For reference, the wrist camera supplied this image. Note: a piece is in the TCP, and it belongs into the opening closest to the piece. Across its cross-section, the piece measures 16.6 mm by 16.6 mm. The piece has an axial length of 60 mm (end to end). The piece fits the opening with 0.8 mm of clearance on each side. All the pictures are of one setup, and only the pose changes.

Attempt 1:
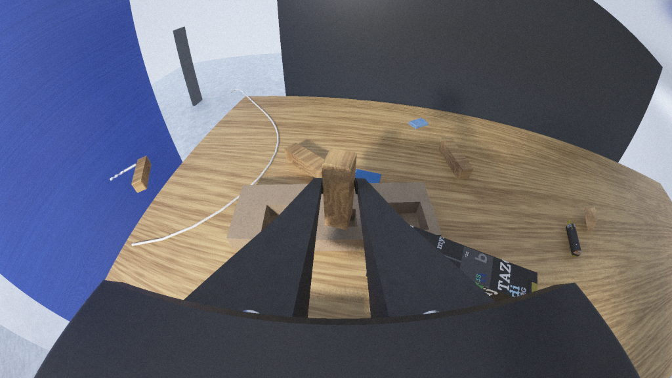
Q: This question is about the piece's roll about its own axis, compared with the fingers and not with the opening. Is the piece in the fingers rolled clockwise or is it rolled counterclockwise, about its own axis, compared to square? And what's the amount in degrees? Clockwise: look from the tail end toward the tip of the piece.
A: Clockwise, 16°
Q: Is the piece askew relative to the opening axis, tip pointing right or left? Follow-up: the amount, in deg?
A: 0°
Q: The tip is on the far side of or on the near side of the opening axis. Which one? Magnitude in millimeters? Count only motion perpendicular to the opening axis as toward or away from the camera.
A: Near side, 11 mm
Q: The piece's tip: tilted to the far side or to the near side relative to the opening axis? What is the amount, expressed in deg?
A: 0°
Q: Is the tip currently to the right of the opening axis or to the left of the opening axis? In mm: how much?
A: Left, 5 mm
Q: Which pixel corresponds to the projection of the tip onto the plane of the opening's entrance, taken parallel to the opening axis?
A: (338, 228)
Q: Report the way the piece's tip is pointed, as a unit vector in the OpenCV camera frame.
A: [0.00, 0.70, 0.72]
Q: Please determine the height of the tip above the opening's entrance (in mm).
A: 11 mm

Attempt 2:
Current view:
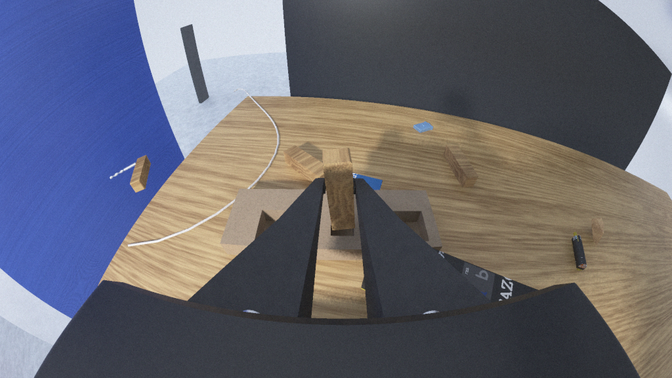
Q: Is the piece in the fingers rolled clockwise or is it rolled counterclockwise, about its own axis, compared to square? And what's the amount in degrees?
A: Counterclockwise, 4°
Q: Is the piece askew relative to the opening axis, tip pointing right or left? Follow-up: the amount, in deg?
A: Right, 5°
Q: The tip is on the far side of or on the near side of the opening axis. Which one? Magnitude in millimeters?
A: Near side, 3 mm
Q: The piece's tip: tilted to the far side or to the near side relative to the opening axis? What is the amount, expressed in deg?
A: Near side, 3°
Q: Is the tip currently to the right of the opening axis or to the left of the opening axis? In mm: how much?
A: 0 mm
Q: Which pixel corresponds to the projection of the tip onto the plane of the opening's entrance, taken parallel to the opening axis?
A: (342, 229)
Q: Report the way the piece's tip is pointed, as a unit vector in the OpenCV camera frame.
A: [0.08, 0.74, 0.67]
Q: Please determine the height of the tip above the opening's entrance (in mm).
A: 10 mm

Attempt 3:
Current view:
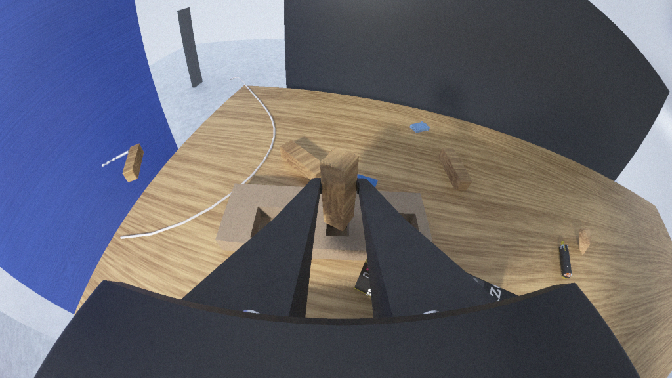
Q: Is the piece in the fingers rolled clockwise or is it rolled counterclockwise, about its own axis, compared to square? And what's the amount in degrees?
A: Clockwise, 31°
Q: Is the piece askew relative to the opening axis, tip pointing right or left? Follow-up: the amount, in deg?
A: Right, 4°
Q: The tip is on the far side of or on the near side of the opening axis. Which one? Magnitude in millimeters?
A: Near side, 2 mm
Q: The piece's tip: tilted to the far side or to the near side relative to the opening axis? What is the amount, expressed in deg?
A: Near side, 2°
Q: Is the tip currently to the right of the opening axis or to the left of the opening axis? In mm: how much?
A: 0 mm
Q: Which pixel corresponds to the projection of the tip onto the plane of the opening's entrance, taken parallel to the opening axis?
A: (337, 228)
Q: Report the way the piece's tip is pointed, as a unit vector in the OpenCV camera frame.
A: [0.00, 0.70, 0.72]
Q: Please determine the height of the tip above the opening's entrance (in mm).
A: 12 mm

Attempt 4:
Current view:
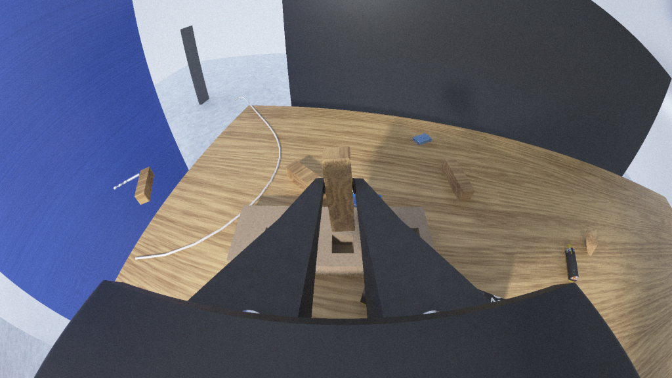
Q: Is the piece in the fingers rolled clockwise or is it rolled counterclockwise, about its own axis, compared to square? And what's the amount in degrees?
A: 0°
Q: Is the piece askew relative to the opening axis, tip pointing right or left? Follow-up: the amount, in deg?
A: Right, 6°
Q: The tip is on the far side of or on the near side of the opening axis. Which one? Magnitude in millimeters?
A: 0 mm
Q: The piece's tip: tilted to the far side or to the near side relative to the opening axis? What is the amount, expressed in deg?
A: Near side, 8°
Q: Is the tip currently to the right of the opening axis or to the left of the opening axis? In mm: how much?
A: 0 mm
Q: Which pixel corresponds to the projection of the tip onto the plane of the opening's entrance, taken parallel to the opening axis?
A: (342, 244)
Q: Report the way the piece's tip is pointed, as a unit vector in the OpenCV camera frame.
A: [0.09, 0.79, 0.60]
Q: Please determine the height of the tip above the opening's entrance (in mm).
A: 28 mm

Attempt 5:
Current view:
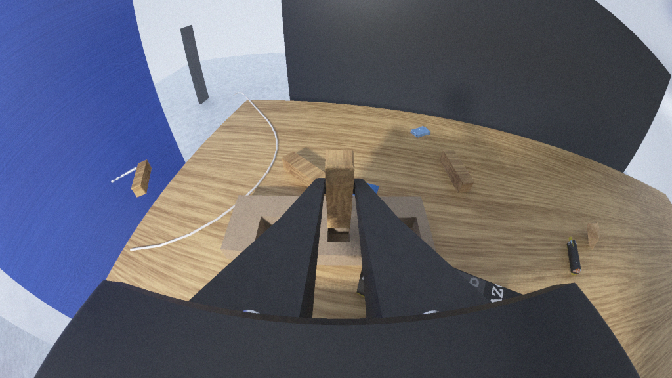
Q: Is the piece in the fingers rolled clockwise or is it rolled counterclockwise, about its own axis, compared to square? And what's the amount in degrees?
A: 0°
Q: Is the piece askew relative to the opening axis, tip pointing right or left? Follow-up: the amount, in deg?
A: 0°
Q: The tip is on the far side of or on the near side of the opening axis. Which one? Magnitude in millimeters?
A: 0 mm
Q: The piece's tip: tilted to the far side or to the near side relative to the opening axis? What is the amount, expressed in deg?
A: 0°
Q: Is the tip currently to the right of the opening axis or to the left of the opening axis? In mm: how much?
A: 0 mm
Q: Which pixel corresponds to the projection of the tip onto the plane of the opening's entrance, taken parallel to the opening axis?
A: (338, 232)
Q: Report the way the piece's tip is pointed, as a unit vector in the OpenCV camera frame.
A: [0.00, 0.70, 0.72]
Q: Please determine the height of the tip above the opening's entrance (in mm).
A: 17 mm

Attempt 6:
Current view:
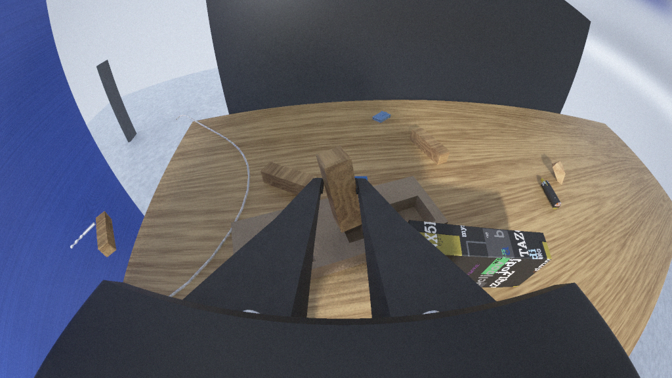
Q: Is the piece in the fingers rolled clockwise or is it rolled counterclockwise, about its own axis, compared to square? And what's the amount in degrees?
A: Counterclockwise, 21°
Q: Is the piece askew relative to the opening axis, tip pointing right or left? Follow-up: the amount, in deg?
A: Right, 11°
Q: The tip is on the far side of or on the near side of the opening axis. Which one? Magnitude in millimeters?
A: Near side, 1 mm
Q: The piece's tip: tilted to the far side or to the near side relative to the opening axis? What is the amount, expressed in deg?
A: Near side, 3°
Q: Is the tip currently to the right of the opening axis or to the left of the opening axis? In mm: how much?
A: Left, 7 mm
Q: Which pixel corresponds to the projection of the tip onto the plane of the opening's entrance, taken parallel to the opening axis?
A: (347, 230)
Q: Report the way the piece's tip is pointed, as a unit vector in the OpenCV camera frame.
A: [0.18, 0.74, 0.65]
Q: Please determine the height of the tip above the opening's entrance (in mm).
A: 12 mm

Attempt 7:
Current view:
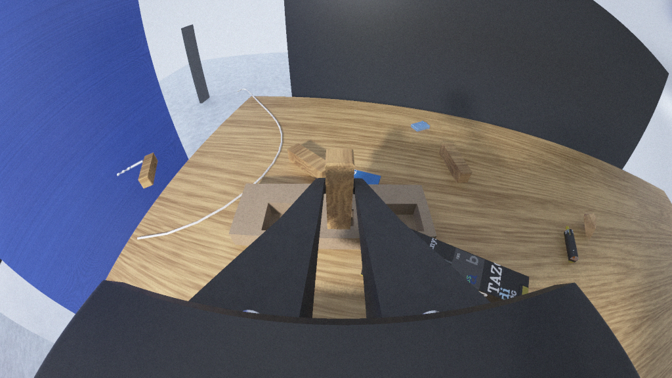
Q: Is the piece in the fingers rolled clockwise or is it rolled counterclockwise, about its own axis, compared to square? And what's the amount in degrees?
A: 0°
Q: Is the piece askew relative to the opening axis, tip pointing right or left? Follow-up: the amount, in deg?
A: 0°
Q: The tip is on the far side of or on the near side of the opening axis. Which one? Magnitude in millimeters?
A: Near side, 17 mm
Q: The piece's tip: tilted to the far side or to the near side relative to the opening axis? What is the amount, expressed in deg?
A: Near side, 3°
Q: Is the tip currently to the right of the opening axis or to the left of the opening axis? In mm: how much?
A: Left, 3 mm
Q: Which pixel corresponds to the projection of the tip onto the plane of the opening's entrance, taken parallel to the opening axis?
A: (338, 233)
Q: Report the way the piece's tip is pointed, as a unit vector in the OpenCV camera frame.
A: [0.00, 0.73, 0.68]
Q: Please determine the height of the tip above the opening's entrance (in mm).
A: 17 mm
